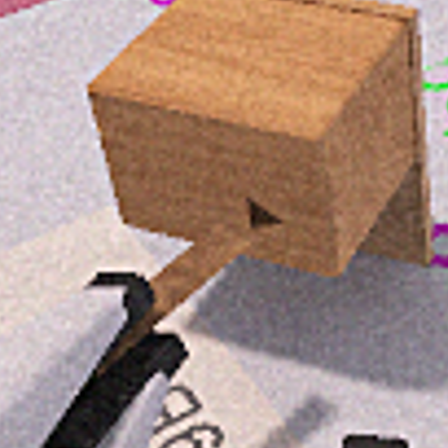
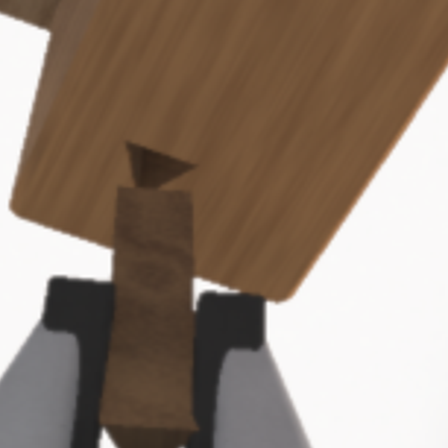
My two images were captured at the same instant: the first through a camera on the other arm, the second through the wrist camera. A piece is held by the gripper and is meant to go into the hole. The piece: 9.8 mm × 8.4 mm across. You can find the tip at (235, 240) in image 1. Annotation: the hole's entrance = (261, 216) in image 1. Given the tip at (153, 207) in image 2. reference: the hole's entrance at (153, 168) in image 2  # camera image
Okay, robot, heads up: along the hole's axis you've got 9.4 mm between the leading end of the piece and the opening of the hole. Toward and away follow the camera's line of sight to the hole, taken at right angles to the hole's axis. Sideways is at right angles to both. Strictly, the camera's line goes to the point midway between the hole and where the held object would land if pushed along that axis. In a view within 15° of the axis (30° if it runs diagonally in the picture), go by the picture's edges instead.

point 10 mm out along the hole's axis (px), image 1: (240, 243)
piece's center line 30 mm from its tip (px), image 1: (140, 321)
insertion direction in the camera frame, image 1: [0.35, -0.59, 0.72]
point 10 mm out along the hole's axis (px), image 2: (147, 218)
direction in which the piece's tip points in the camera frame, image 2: [-0.02, -0.34, 0.94]
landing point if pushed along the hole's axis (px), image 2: (158, 160)
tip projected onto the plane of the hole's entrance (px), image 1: (254, 214)

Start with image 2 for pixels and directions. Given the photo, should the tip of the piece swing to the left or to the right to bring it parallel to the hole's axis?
right

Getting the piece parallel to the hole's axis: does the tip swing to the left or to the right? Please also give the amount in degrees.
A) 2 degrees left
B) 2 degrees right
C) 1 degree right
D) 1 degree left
B

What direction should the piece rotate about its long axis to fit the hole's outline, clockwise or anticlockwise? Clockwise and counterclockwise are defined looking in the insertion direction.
clockwise

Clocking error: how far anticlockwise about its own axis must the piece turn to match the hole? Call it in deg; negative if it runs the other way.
-18

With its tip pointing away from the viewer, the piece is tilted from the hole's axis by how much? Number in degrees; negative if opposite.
14

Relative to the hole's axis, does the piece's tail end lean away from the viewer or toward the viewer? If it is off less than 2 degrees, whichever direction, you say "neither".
toward

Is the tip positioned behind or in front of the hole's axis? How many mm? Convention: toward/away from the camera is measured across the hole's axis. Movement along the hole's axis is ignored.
in front, 1.6 mm
